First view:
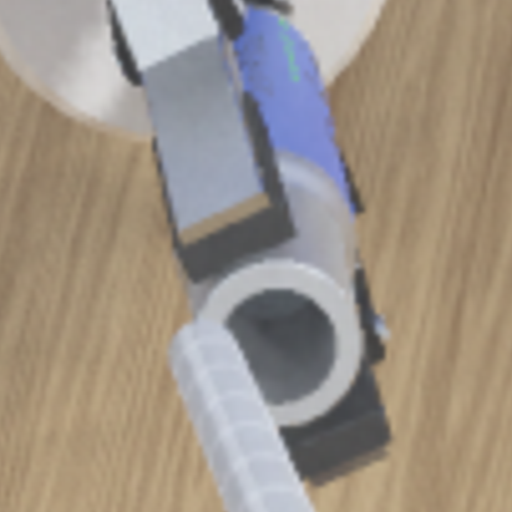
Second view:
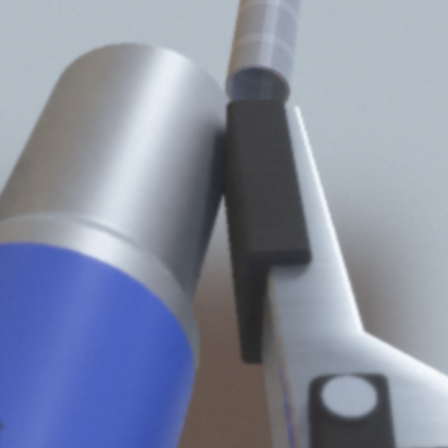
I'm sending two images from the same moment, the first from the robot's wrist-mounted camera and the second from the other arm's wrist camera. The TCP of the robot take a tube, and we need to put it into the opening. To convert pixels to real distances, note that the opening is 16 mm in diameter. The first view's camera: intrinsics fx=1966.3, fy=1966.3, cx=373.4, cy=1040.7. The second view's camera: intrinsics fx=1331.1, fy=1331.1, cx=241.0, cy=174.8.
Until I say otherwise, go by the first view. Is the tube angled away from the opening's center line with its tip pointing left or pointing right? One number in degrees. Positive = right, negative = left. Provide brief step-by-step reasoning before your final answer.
Tip at [203, 354]
30 mm back along its center line: [248, 461]
If it were straight, that would be at [209, 461]
The difference has a component of 38.6 px right
At about 8.79 px/mm, that's 38.6 / 8.79 = 4.4 mm
Its back end leans asin(4.4 / 30) = 8° that way, so its tip points left
Final answer: -8
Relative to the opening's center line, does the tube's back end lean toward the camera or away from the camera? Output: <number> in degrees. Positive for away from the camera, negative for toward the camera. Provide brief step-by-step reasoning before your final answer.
If it were straight, the tube would be seen about 23° from end-on
It's seen about 24° from end-on
Its back end leans 24 - 23 = 1° away from the camera, so its tip points toward the camera
Final answer: 1
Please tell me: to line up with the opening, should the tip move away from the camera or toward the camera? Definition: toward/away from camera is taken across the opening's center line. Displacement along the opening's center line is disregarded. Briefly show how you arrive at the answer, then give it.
The first view: tip at [203, 354], opening at [278, 347]
The second view: tip at [257, 90], opening at [144, 123]
Let g be the gap along the axis, d the offset away from the first view's camera, and s the offset to the right in the first view
s ≈ -9.8 mm
In the first view it looks -0.3 mm out along the axis: 0.38 g + 0.92 d + 0.04 s = -0.3
In the second view it looks 9.6 mm out along the axis: 0.62 g - 0.49 d + 0.62 s = 9.6
Solving: g = 19.1 mm, d = -7.8 mm
Final answer: Away
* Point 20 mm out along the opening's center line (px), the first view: [286, 410]
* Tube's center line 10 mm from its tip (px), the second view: [264, 41]
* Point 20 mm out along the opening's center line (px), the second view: [178, 35]
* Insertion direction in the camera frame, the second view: [-0.17, 0.60, -0.78]
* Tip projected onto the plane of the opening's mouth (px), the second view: [232, 177]
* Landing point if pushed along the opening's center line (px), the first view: [199, 295]
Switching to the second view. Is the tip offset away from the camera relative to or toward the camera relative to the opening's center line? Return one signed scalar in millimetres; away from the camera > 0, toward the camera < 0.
3.6
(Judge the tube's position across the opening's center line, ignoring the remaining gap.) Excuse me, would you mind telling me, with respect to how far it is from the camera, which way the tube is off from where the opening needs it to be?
Too far from the camera
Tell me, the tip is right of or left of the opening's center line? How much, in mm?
Right, 12.1 mm
